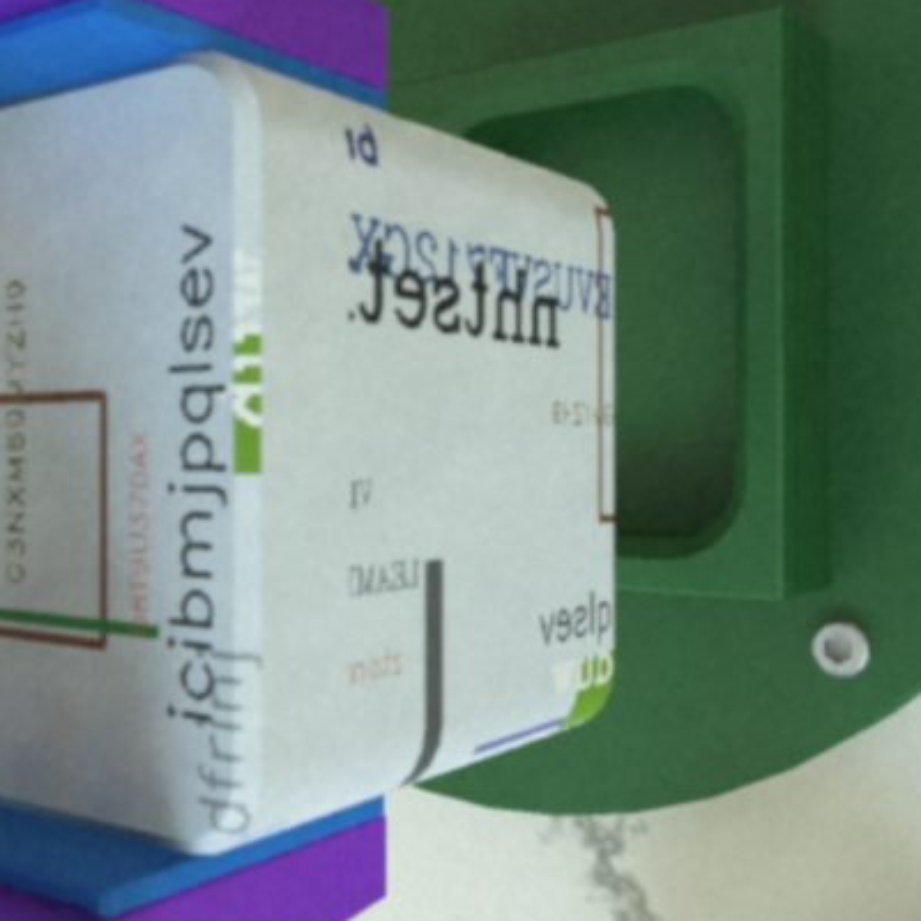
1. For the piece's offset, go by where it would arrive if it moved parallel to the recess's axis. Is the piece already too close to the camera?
Yes
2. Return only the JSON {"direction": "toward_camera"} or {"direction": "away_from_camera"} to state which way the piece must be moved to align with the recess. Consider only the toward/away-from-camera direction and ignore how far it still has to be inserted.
{"direction": "away_from_camera"}
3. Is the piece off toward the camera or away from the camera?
toward the camera
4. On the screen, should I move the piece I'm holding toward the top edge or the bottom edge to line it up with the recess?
top
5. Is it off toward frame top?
No
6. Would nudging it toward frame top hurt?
No
